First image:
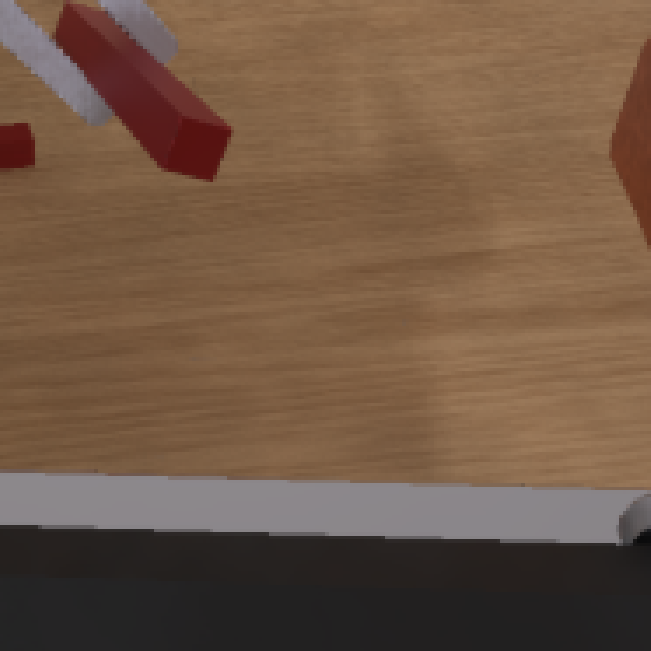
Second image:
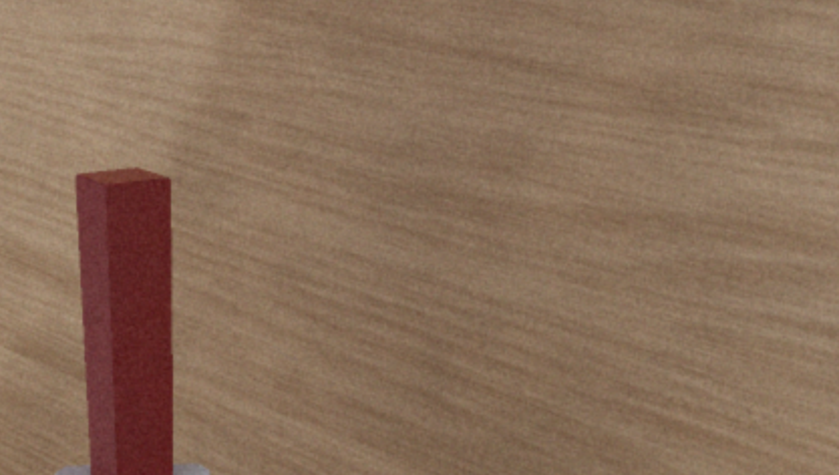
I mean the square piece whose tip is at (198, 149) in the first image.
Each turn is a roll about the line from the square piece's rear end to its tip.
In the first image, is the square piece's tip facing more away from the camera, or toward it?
toward
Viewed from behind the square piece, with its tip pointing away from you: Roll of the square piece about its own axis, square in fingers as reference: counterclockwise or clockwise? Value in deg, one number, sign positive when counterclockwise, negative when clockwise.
-28.2
